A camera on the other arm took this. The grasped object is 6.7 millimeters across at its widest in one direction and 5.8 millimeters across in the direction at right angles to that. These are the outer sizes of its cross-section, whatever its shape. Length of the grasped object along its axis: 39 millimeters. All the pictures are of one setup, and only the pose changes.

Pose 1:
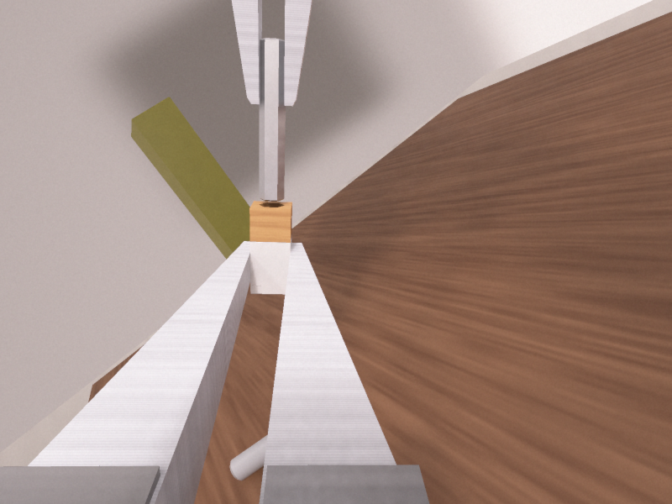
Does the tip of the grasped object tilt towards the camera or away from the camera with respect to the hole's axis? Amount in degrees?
0°

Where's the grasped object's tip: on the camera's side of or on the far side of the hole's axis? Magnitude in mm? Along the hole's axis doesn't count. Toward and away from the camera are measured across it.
0 mm

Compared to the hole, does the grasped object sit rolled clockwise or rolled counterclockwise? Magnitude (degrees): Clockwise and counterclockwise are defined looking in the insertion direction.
0°

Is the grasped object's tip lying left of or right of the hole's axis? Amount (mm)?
0 mm
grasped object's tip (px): (271, 199)
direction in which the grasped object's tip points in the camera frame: [-0.05, 0.95, 0.30]

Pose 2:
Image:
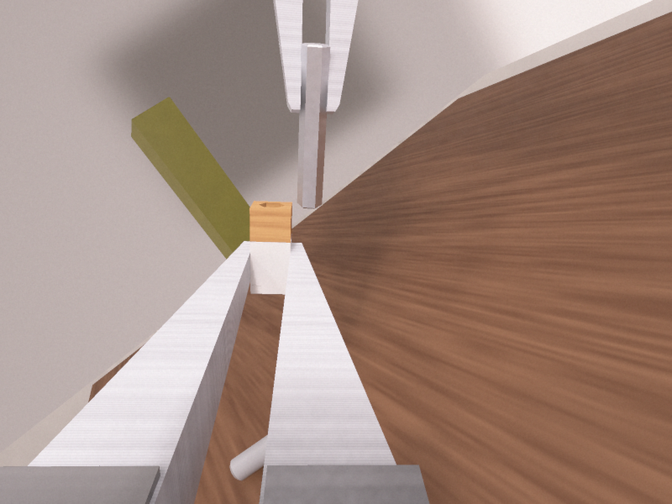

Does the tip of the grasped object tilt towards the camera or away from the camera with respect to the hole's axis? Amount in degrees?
away, 11°

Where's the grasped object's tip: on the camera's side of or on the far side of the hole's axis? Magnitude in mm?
camera's side, 2 mm

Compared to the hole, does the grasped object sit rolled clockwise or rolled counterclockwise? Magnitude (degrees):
clockwise, 4°

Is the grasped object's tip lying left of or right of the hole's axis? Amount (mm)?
right, 10 mm
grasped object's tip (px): (309, 204)
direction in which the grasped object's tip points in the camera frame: [-0.06, 0.88, 0.48]
